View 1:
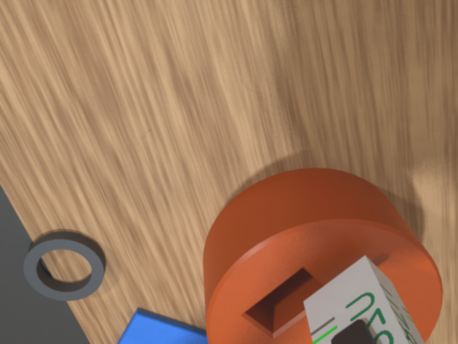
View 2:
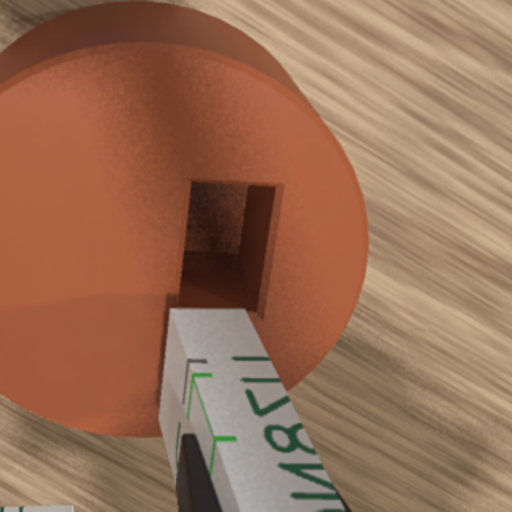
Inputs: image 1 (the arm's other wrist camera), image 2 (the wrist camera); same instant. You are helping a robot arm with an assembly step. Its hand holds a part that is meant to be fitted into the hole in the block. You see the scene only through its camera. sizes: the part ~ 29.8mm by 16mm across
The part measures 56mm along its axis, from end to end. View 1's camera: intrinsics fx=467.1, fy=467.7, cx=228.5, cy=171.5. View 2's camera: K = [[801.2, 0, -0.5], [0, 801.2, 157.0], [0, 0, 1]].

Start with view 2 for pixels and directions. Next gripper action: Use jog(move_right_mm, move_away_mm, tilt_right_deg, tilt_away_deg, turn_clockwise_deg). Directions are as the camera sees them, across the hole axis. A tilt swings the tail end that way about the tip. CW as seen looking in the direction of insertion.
jog(10.7, -21.8, -6, -2, 0)

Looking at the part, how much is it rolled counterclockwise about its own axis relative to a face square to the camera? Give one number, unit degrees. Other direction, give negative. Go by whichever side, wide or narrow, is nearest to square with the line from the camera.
-22
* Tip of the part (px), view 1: [346, 291]
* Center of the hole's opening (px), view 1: [287, 304]
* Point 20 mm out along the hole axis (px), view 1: [298, 342]
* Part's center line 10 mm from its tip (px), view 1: [353, 308]
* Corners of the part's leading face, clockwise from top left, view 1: [303, 301], [365, 255], [391, 281], [329, 325]
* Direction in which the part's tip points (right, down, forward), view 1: [0.00, -0.38, 0.92]
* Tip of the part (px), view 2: [200, 365]
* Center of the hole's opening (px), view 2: [225, 251]
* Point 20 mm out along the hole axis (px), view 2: [239, 300]
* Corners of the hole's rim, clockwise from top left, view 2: [191, 184], [277, 189], [257, 315], [178, 309]
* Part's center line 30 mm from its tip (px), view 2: [236, 465]
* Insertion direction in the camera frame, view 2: [0.12, -0.38, 0.92]
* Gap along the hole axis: 9.4 mm
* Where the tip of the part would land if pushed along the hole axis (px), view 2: [195, 341]
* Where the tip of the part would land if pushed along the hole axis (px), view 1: [339, 275]

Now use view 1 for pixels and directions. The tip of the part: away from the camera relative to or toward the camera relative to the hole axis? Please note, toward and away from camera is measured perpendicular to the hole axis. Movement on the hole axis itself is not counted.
Toward
